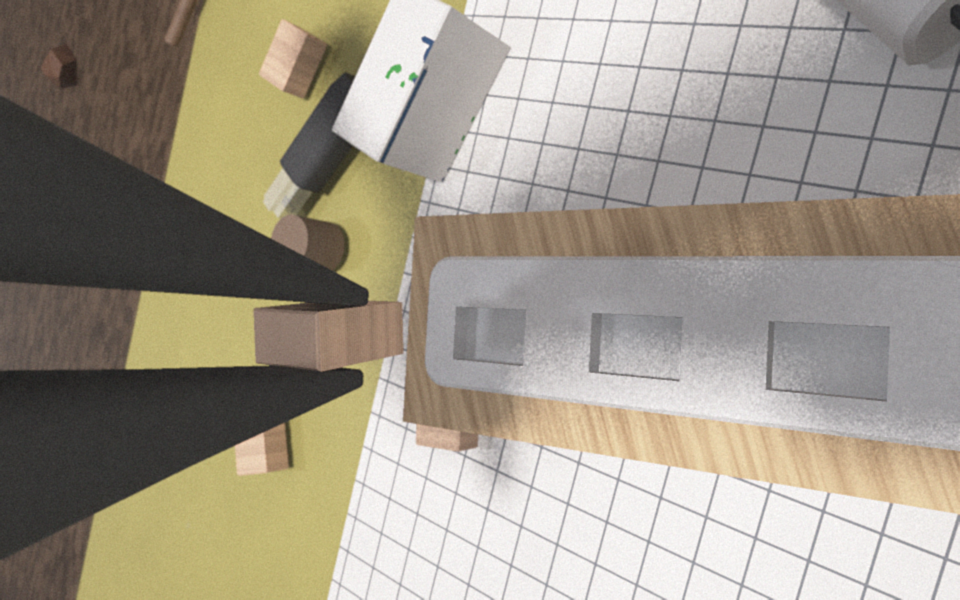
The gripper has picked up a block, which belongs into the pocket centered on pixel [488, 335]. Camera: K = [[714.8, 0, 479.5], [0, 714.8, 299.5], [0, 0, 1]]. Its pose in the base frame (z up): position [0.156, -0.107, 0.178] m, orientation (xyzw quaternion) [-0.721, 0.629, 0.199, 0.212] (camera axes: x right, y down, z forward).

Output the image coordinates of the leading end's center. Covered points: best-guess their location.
[372, 325]
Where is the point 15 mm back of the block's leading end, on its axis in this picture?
[314, 334]
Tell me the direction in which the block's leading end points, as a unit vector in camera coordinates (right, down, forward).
[0.55, -0.07, 0.83]
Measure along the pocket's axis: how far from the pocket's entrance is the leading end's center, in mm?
23.2 mm
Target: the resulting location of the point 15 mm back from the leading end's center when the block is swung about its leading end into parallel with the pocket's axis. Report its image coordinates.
[314, 323]
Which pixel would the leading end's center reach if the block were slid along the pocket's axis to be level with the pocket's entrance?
[444, 328]
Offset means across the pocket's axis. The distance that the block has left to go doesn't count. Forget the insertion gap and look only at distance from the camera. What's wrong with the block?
Too far from the camera.
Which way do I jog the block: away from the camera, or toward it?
toward
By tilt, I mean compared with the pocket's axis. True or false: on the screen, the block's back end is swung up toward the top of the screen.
False
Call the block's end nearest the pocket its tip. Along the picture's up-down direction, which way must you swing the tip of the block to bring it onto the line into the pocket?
Downward
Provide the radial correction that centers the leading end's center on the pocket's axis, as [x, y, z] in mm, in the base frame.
[0.2, -11.6, 0.0]
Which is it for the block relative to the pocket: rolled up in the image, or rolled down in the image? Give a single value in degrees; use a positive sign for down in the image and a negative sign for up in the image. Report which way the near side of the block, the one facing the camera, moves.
0
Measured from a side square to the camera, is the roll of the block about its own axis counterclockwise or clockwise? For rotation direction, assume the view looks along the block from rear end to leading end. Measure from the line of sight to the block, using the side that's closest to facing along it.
Clockwise
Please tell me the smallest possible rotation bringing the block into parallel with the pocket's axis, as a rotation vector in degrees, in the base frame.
[-1, 7, 0]
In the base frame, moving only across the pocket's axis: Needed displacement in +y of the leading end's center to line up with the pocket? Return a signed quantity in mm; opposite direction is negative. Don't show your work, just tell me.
-11.6
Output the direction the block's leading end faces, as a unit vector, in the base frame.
[0.13, 0.02, -0.99]
